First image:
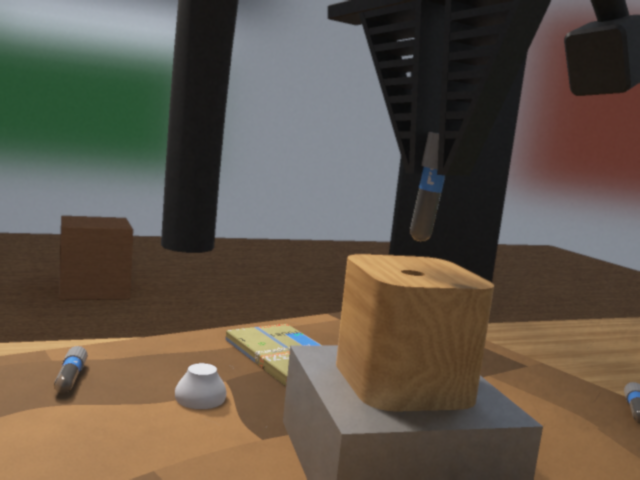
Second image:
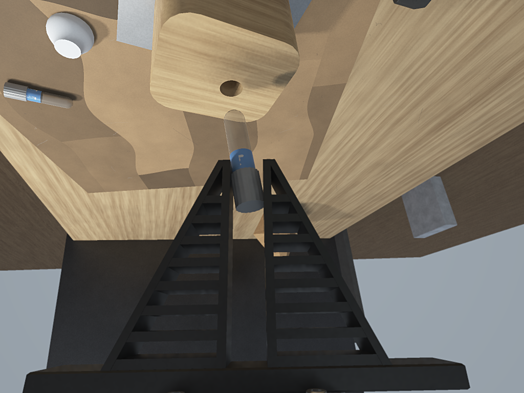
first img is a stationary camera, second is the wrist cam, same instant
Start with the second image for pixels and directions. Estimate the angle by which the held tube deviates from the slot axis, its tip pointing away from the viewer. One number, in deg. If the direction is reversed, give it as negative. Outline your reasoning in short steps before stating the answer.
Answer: If it were straight, the held tube would be seen about 52° from end-on
It's seen about 50° from end-on
Its rear end leans 52 - 50 = 2° toward the viewer, so its tip points away from the viewer
Answer: 2

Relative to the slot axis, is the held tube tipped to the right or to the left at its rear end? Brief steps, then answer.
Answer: Tip at x=232, y=112
30 mm back along its center line: x=245, y=178
If it were straight, that would be at x=237, y=180
The difference has a component of 7.8 px to the right
At about 2.82 px/mm, that's 7.8 / 2.82 = 2.8 mm
Its rear end leans asin(2.8 / 30) = 5° that way, so its tip points to the left
Answer: Right

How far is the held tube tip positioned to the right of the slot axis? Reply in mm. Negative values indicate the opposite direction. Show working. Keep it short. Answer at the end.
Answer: Tip at x=232, y=112, slot at x=231, y=88
Gap along the axis ≈ 12.8 mm
Pushed straight in, it lands at x=231, y=87
Its miss has a component of 0.0 px to the left
Scale that way ≈ 2.44 px/mm
Offset = 0.0 / 2.44 = 0.0 mm
Answer: 0.0

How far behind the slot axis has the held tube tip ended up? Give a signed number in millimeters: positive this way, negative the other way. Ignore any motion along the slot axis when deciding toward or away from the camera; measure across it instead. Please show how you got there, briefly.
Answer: The second image: tip at x=232, y=112, slot at x=231, y=88
The first image: tip at x=418, y=240, slot at x=412, y=272
Let g be the gap along the axis, d the offset away from the second image's camera, and s the offset to the right in the second image
s ≈ 0.0 mm
In the second image it looks 8.8 mm out along the axis: 0.74 g + 0.67 d = 8.8
In the first image it looks 12.6 mm out along the axis: 0.98 g - 0.16 d - 0.14 s = 12.6
Solving: g = 12.7 mm, d = -0.9 mm
Answer: -0.9
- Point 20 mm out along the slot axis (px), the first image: x=419, y=222
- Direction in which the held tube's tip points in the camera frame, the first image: [-0.18, 0.96, 0.23]
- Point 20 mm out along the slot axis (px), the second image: x=234, y=129
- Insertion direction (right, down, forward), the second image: [-0.09, -0.92, 0.39]
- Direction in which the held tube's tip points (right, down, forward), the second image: [-0.18, -0.89, 0.41]
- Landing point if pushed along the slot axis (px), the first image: x=414, y=272

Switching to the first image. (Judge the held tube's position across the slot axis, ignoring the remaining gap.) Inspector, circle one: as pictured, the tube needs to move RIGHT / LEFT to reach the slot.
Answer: Left

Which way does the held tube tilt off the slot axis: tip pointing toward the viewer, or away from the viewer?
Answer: Away
